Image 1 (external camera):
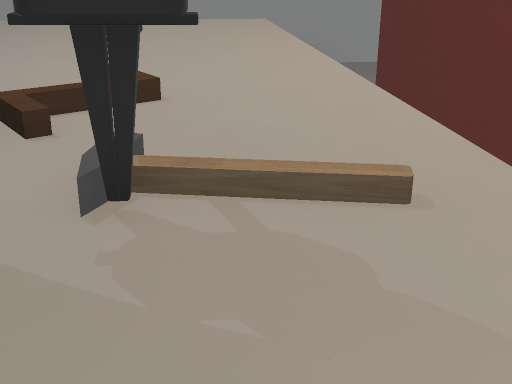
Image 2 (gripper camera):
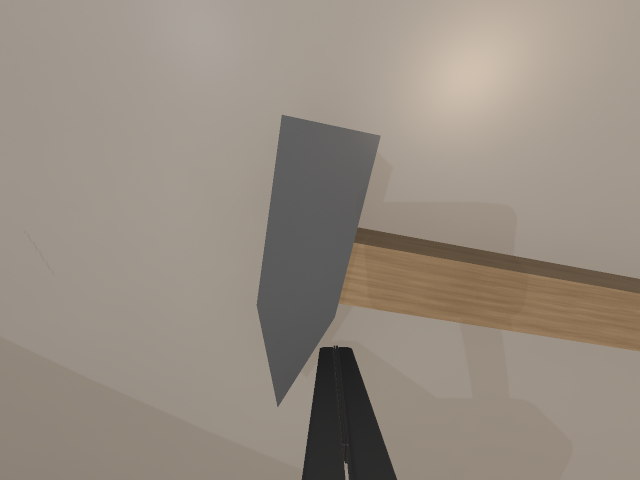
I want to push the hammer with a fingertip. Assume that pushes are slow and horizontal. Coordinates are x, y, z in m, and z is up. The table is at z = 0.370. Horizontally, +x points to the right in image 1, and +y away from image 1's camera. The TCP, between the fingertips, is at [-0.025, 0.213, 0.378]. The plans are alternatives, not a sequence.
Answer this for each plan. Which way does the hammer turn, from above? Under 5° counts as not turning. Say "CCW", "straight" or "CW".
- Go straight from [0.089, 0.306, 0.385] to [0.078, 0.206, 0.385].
CW
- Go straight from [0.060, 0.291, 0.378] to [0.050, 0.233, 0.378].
CW
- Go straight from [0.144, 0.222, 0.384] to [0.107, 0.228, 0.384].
straight
